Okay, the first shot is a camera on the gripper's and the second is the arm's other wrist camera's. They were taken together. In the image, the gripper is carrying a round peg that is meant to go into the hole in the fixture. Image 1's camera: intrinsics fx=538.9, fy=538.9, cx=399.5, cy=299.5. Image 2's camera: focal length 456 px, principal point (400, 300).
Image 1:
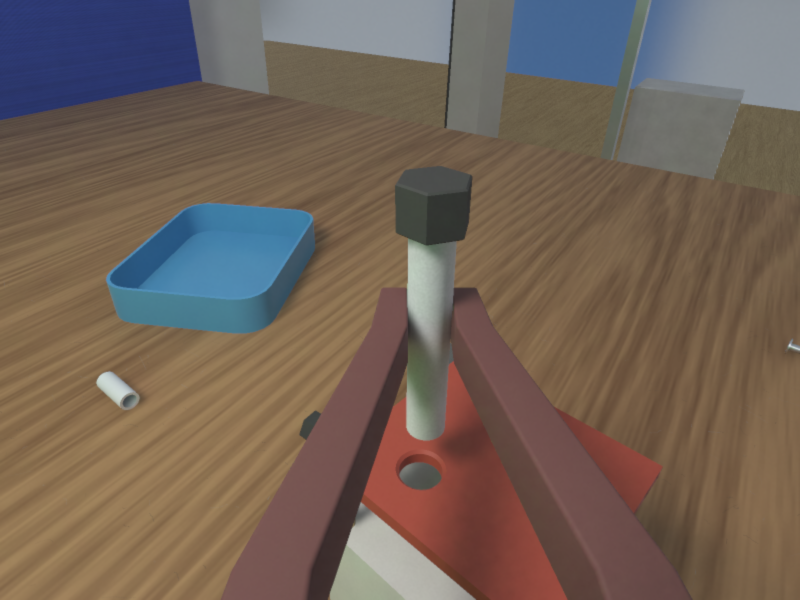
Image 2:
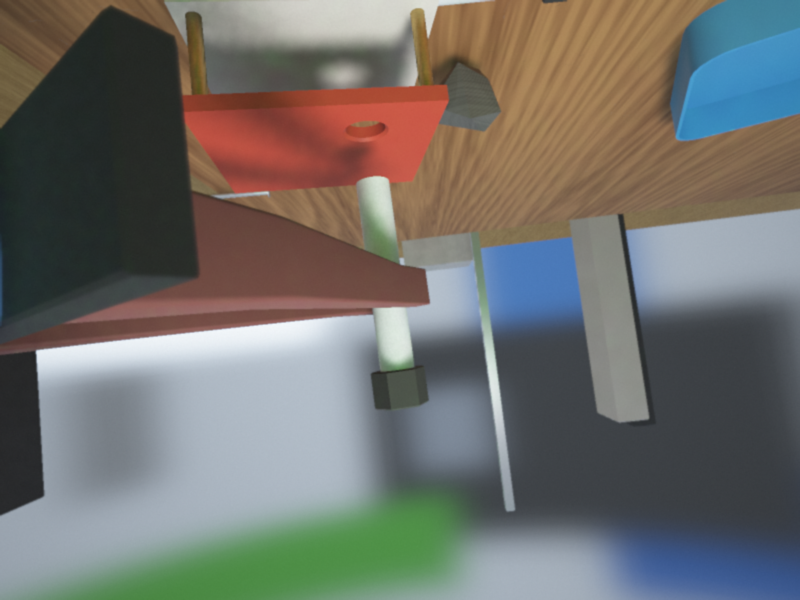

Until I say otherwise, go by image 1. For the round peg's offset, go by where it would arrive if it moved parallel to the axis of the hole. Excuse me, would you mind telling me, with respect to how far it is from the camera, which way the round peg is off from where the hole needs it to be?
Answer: Too far from the camera
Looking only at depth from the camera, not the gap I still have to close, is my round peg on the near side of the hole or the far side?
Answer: It's on the far side.
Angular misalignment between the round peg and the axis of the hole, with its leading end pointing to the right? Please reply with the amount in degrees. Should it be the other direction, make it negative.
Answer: +1.4
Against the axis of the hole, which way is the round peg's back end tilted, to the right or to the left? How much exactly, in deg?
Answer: Left, 1.4°
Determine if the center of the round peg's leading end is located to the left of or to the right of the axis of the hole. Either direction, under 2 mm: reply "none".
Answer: none
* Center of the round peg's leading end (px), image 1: (425, 425)
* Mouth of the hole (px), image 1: (420, 469)
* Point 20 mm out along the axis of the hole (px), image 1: (423, 426)
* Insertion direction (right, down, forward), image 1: [-0.02, 0.84, 0.55]
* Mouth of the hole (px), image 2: (365, 131)
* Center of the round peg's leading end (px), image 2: (372, 182)
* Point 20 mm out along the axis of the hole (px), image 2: (371, 185)
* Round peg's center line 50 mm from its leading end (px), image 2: (390, 318)
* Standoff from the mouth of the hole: 19 mm
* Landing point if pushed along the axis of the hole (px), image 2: (366, 133)
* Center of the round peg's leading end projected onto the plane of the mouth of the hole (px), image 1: (422, 465)
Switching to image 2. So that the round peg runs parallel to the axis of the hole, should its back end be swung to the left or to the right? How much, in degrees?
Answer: Left, 1.1°
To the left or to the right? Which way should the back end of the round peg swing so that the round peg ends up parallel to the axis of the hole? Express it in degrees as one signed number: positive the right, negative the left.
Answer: -1.1
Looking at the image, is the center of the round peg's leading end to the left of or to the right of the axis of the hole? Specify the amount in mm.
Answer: 0 mm
